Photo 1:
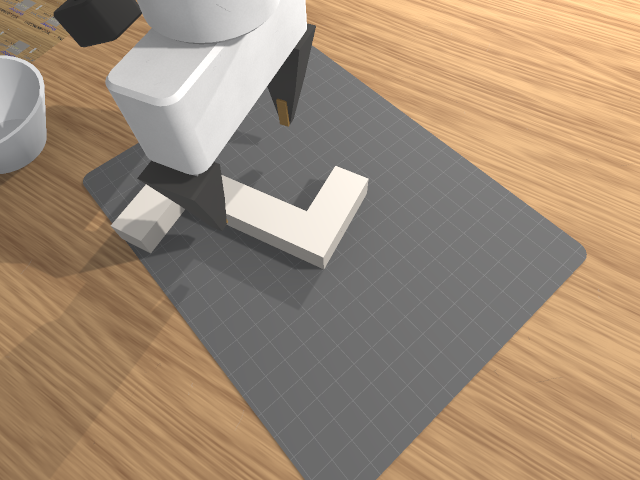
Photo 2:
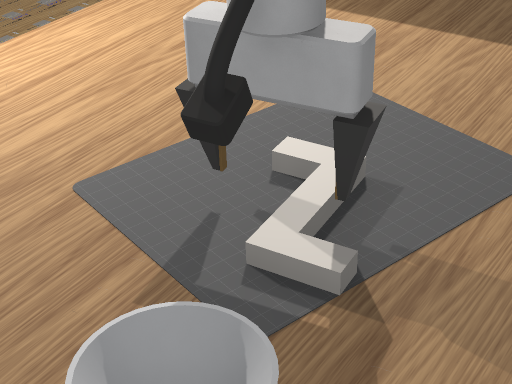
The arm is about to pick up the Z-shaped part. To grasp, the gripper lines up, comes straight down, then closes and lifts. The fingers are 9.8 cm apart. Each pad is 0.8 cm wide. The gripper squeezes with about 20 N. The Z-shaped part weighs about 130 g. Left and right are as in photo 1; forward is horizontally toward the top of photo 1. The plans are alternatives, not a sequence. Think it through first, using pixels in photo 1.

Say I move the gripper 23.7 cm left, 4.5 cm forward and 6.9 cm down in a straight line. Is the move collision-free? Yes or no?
Path of the gripper's tip: [255, 170] to [26, 181]
Height above the table: 2.6 cm to -4.3 cm
After 4.6 cm, a finger hits the Z-shaped part at [160, 216].
Answer: No

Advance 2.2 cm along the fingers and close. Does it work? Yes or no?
Open fingertips: [229, 235] and [286, 144]
Their height above the table: 0.4 cm
Way in: clear.
The fingers overlap it by 1.6 cm from their tips.
Width at the pads: 2.7 cm
Once gripped, the pads press on it head-on.
Weight: about 130 g
Center of mass: [244, 208], 0.2 cm horizontally from the middle of where it's gripped
The pads can hold that.
Answer: Yes
